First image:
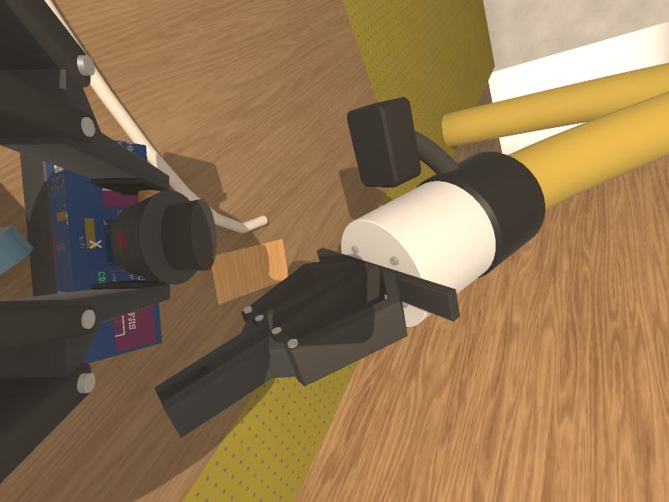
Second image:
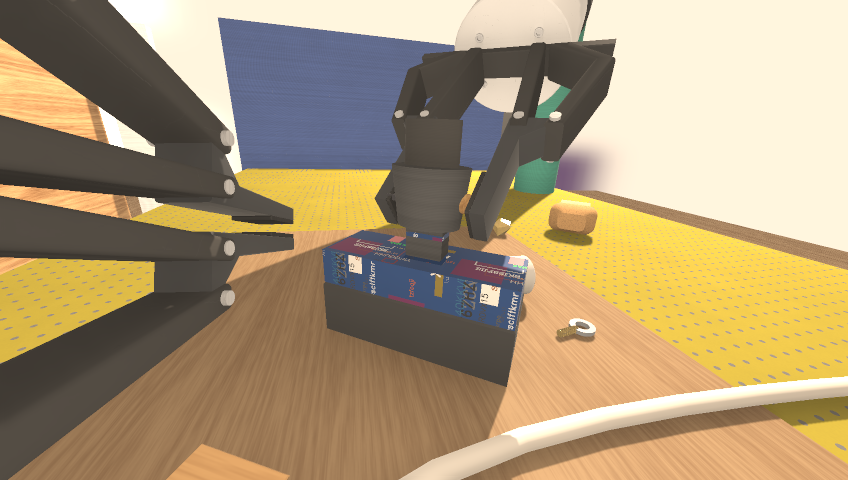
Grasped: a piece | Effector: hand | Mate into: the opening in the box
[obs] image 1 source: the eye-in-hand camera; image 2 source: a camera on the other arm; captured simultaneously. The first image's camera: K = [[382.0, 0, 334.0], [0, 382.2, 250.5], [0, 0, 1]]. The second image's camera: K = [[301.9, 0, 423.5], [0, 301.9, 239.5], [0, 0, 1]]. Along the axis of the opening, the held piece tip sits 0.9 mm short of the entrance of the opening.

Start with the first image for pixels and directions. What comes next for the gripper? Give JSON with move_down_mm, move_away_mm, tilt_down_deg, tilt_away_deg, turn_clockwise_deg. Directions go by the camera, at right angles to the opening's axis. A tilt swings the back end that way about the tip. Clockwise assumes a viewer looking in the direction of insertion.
{"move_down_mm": 0.0, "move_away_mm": 0.0, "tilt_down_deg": 0, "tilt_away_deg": 1, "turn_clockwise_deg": 0}
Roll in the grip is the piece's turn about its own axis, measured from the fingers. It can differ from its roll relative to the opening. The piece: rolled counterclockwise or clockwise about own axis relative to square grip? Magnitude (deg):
counterclockwise, 4°
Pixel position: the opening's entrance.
[120, 242]
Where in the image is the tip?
[121, 242]
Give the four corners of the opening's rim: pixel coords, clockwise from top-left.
[106, 222], [131, 222], [134, 261], [110, 263]
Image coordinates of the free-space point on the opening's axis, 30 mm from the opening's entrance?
[161, 238]
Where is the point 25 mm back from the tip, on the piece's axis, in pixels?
[154, 239]
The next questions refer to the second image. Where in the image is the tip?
[426, 254]
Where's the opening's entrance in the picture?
[426, 256]
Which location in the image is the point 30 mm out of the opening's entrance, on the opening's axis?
[429, 188]
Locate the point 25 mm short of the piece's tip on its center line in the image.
[429, 198]
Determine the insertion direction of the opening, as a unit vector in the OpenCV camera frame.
[-0.04, 0.94, 0.34]
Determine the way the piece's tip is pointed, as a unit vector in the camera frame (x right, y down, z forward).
[-0.04, 0.94, 0.33]
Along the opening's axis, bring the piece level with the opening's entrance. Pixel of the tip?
[426, 256]
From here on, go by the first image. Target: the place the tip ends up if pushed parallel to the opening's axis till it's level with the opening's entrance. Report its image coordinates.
[120, 242]
